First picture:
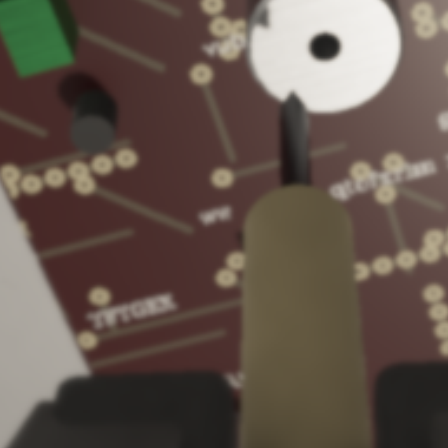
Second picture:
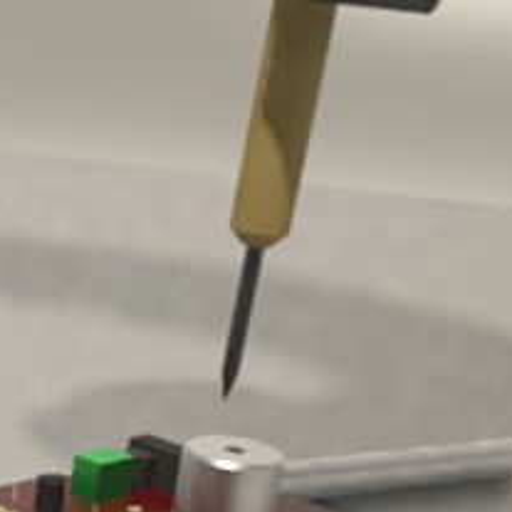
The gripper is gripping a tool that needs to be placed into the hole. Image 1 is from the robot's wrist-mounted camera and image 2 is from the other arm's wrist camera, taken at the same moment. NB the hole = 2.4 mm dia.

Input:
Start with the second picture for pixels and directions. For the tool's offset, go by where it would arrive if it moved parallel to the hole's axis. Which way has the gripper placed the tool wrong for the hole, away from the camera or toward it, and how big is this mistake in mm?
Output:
Away from the camera, 1.4 mm.

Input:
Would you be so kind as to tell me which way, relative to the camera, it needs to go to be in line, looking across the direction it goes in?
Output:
Toward the camera

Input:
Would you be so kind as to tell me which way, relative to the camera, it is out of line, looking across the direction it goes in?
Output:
Away from the camera

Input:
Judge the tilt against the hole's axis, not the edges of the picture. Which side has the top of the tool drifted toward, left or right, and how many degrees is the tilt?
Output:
Right, 2°

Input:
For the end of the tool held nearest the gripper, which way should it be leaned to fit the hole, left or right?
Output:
left

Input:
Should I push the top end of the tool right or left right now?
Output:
Left

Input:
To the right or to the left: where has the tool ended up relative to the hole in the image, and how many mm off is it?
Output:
To the left, 1.9 mm
